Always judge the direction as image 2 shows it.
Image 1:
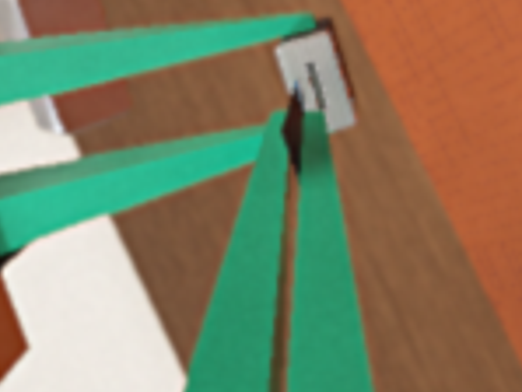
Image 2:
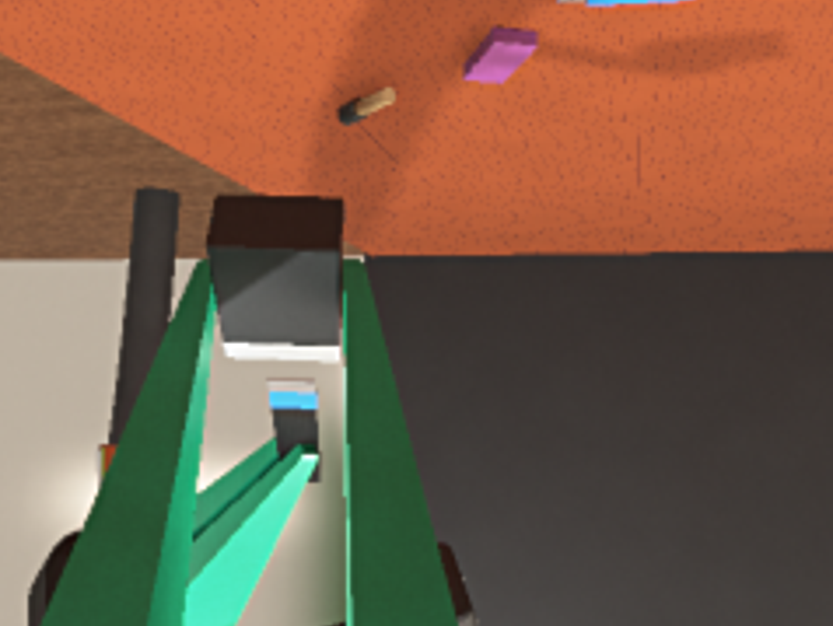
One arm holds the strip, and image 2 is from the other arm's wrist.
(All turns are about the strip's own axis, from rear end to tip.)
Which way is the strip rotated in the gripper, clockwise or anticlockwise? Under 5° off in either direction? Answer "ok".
clockwise

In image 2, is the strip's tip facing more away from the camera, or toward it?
toward

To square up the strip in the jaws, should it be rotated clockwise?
no
